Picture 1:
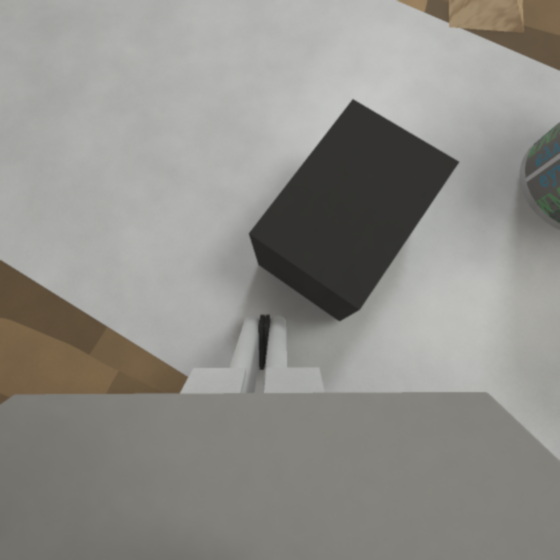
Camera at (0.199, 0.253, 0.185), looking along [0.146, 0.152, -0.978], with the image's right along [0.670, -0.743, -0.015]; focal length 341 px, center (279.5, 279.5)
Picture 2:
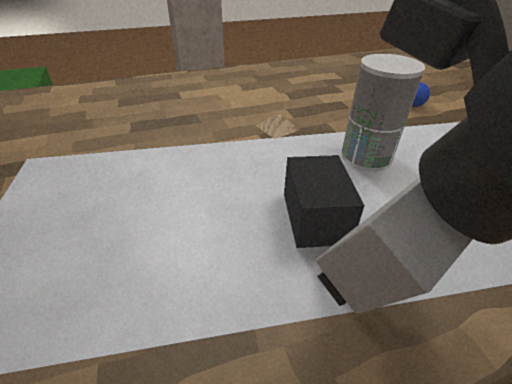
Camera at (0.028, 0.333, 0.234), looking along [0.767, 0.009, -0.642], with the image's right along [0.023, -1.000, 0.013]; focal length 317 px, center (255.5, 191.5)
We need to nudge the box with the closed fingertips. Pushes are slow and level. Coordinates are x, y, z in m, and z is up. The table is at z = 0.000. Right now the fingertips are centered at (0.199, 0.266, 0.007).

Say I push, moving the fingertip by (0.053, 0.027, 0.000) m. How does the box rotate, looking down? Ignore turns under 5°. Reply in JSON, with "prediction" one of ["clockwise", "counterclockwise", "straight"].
{"prediction": "clockwise"}

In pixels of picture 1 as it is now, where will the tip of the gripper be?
(293, 229)

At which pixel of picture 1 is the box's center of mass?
(345, 220)

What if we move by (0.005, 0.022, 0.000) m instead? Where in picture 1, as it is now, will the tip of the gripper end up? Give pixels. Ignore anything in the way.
(242, 299)

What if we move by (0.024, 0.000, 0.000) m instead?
(296, 301)
